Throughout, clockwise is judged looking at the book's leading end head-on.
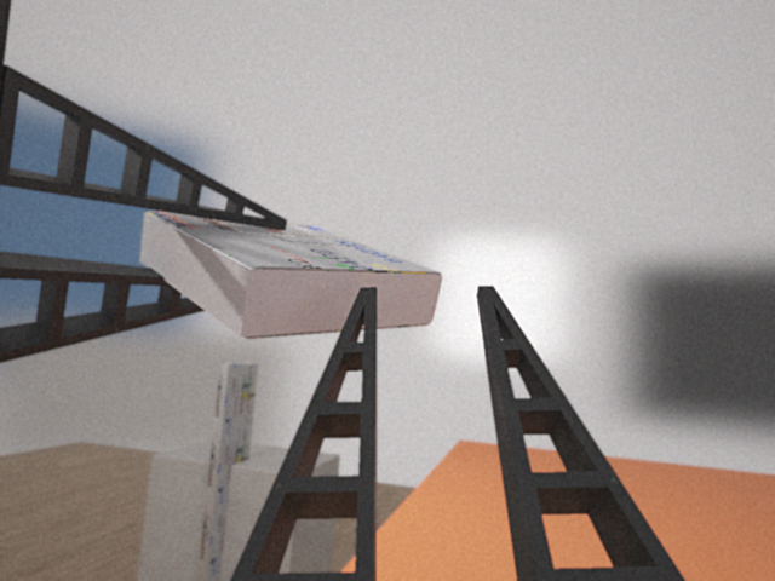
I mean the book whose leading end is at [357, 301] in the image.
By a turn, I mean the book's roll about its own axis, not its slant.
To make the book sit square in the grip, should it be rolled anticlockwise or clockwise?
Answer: Clockwise
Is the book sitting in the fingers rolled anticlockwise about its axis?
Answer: Yes
